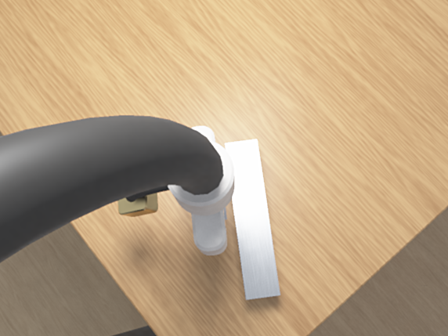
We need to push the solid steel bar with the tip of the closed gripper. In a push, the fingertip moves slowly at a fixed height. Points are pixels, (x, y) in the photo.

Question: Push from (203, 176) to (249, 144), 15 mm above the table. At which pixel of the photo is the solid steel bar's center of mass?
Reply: (251, 218)

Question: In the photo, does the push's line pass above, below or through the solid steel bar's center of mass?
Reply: Above it

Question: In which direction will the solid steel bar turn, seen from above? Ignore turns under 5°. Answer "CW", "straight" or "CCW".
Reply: CW
